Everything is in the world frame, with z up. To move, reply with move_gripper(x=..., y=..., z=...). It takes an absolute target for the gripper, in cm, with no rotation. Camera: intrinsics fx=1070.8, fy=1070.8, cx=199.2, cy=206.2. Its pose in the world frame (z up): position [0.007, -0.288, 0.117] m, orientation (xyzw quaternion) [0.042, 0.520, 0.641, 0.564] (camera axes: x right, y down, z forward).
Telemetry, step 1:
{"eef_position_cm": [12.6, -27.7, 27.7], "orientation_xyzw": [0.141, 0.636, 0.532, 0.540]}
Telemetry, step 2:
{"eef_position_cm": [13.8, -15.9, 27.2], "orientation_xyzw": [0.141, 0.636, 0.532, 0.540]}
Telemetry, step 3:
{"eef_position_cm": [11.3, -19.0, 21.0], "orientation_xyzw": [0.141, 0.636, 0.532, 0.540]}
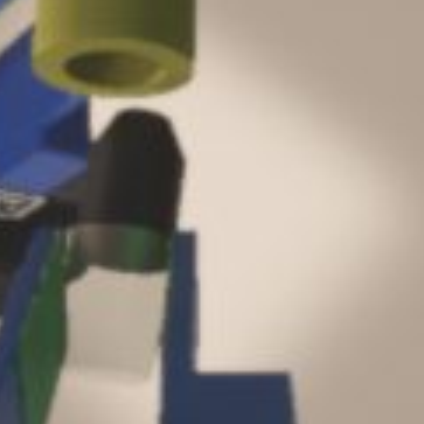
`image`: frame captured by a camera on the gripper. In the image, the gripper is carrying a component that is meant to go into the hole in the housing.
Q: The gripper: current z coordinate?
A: 21.0 cm
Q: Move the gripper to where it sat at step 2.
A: move_gripper(x=13.8, y=-15.9, z=27.2)
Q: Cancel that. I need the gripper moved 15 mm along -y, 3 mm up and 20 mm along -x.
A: move_gripper(x=9.3, y=-20.5, z=21.3)
